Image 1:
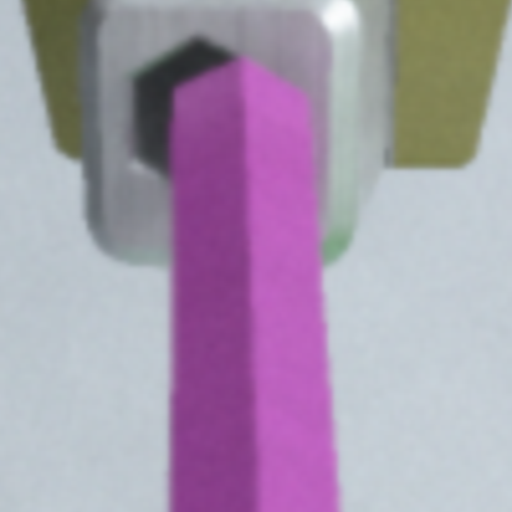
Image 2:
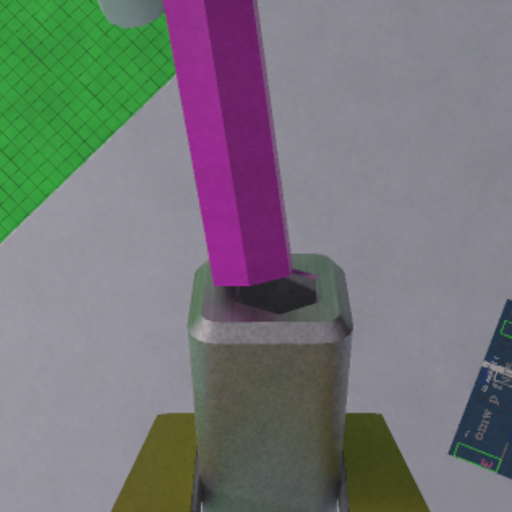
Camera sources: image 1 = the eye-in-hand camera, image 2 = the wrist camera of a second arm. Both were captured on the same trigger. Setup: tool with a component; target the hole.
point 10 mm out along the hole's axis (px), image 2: [279, 214]
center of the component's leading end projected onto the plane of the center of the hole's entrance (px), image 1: [242, 124]
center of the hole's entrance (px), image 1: [200, 122]
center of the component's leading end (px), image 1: [239, 128]
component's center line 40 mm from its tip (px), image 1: [249, 444]
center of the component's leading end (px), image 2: [254, 275]
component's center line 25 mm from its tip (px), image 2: [220, 58]
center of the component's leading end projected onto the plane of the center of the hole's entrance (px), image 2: [254, 288]
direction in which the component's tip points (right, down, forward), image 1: [-0.02, -0.67, 0.74]
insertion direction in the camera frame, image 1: [0.13, -0.42, 0.90]

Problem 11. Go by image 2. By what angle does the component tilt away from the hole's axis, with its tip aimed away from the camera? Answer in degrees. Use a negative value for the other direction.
-17

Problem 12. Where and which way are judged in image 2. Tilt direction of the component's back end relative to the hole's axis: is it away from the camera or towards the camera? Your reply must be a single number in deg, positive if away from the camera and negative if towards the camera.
+17

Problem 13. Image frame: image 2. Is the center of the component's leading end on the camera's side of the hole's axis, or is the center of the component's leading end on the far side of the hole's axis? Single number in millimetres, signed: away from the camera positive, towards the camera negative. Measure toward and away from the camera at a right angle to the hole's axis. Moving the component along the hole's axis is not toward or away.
0
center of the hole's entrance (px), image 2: [278, 288]
